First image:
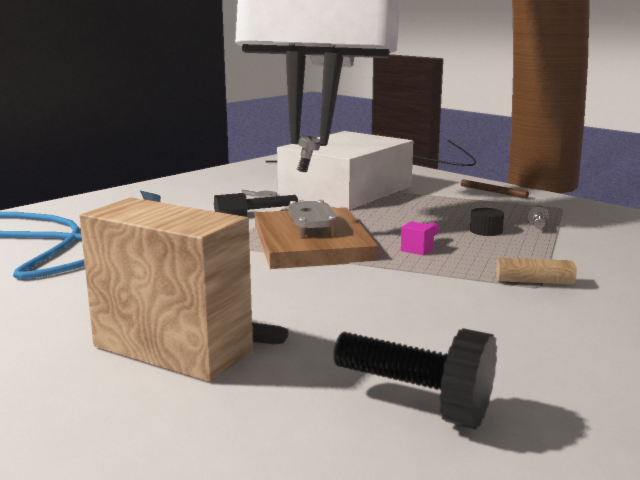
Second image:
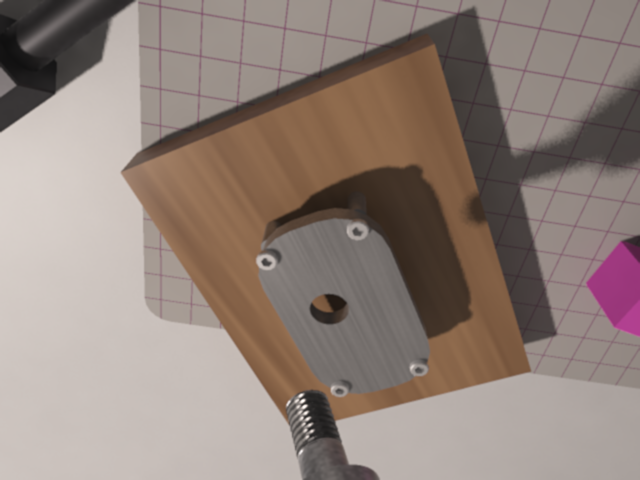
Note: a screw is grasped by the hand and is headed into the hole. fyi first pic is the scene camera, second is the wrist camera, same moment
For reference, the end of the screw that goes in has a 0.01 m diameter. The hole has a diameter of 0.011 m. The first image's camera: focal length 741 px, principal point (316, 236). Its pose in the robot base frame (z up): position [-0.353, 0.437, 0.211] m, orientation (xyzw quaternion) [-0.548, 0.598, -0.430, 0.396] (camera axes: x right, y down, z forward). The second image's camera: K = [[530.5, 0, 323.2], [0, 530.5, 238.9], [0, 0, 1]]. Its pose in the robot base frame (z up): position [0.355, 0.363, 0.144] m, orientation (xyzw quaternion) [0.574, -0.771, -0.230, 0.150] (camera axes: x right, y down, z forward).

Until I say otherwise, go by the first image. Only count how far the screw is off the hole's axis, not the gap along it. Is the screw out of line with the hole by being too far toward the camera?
No
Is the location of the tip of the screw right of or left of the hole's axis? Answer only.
Left
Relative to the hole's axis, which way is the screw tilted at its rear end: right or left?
Right
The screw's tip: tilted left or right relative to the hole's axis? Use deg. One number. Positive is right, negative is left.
-15
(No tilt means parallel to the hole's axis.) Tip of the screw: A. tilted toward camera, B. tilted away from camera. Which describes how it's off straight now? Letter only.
B
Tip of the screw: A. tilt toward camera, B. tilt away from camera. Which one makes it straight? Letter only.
A
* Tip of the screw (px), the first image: (301, 170)
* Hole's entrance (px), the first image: (306, 209)
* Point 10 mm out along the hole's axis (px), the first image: (306, 198)
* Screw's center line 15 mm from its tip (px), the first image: (306, 154)
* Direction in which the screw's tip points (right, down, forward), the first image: [-0.26, 0.89, 0.38]
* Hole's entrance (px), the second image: (329, 309)
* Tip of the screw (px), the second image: (306, 404)
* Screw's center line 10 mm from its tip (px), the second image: (317, 441)
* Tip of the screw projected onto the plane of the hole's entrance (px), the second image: (314, 306)
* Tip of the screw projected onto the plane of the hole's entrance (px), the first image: (302, 209)
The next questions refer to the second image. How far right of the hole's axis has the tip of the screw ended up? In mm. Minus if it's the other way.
-4
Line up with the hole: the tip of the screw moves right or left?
Right
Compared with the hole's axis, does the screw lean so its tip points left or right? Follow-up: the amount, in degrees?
16° left
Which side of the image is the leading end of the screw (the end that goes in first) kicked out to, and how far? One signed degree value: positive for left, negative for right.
16°
